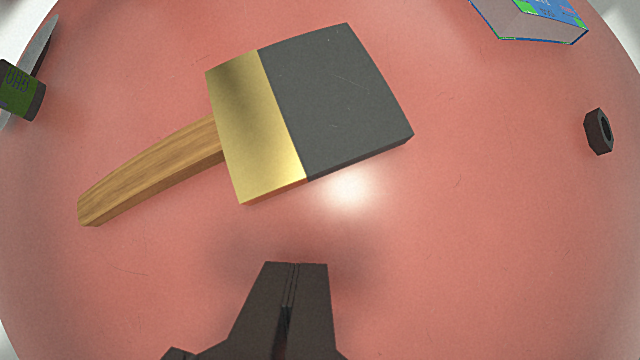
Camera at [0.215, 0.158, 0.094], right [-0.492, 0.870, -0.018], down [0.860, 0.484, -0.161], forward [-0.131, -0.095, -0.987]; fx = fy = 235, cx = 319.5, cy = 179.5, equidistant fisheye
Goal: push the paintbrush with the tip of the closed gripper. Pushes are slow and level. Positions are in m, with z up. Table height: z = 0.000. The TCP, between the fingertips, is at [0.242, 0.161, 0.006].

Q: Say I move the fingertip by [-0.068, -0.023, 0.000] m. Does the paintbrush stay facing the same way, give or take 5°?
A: No
